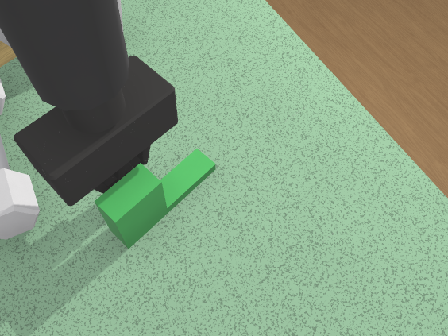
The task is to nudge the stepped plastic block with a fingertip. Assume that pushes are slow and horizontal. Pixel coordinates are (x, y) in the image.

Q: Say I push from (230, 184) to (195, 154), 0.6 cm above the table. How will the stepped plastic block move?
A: It slides, and turns counterclockwise by about 25° (seen from above).
